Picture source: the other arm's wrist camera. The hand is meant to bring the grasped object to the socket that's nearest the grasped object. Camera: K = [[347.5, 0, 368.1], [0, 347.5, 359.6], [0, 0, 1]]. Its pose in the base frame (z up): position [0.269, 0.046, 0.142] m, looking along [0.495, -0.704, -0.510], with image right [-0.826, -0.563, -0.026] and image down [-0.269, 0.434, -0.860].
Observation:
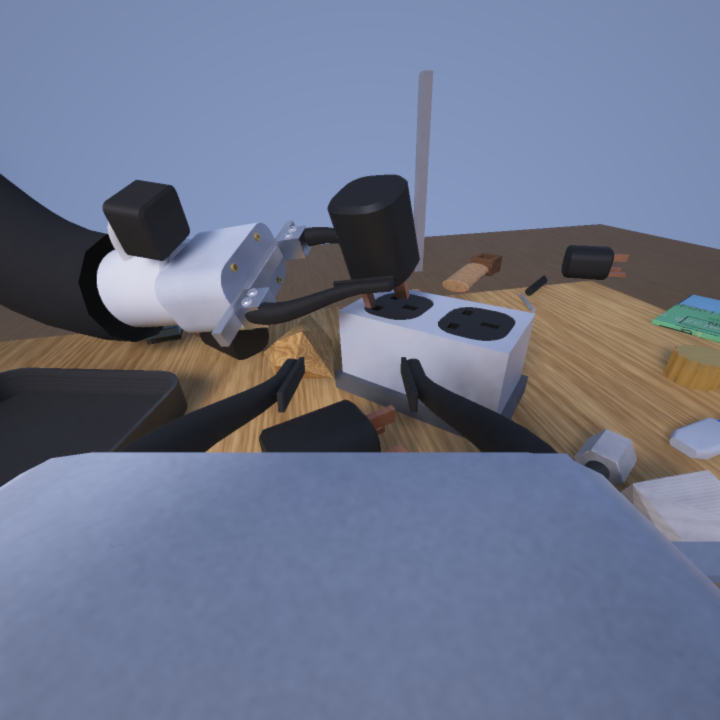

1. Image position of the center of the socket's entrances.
[399, 305]

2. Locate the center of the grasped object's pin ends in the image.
[391, 295]

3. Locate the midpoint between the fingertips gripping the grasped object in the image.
[399, 258]

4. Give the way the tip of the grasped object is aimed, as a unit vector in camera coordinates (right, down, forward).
[0.24, 0.66, 0.71]

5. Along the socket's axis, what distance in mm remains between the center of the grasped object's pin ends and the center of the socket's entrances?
7.3 mm

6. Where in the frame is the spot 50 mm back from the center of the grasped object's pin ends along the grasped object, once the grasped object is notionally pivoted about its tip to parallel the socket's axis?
[392, 209]

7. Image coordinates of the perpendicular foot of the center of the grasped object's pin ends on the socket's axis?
[399, 294]

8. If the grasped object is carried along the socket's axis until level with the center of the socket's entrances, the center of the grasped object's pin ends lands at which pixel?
[391, 306]

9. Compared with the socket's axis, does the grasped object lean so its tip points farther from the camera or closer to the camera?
Farther

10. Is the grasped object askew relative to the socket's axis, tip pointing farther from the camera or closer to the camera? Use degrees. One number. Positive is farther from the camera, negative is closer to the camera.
17

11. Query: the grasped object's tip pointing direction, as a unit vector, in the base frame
[-0.03, -0.35, -0.94]

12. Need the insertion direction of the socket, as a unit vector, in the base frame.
[0.00, 0.00, -1.00]

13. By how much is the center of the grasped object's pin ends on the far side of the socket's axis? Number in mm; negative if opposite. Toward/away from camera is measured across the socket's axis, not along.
-2.4
